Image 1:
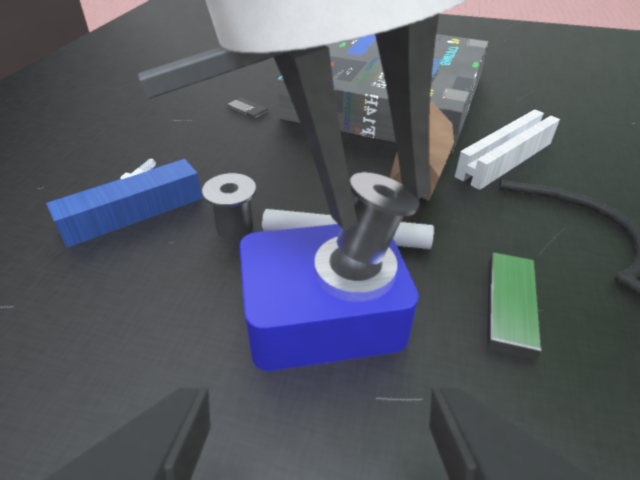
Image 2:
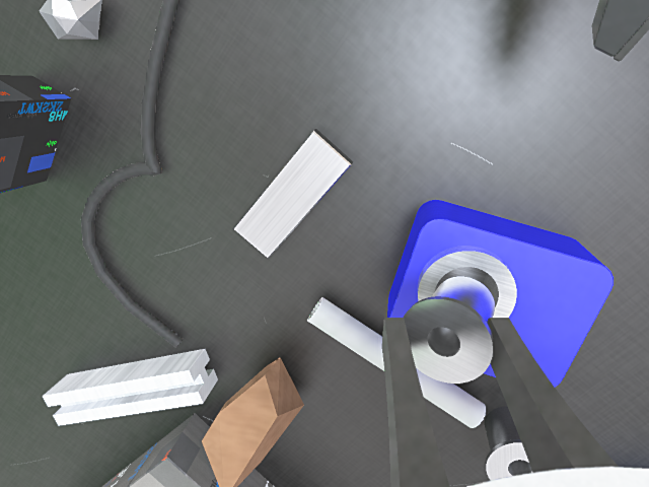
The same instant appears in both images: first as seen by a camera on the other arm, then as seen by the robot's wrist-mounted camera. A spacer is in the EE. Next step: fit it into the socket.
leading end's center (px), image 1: (360, 248)
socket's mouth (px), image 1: (355, 261)
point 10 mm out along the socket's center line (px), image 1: (357, 244)
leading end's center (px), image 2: (463, 304)
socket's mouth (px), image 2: (466, 295)
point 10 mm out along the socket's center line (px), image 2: (469, 308)
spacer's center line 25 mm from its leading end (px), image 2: (446, 337)
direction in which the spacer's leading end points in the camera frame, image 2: [0.47, -0.30, 0.83]
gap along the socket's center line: 7 mm
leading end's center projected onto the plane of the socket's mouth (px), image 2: (461, 295)
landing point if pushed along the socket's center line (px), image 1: (359, 260)
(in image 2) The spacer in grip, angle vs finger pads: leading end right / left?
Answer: right
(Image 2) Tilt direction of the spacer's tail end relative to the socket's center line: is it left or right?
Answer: left
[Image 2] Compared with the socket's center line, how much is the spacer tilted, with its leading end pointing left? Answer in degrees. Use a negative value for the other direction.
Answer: -18
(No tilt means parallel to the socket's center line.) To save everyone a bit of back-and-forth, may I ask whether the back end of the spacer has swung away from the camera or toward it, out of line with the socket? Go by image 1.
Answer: Away
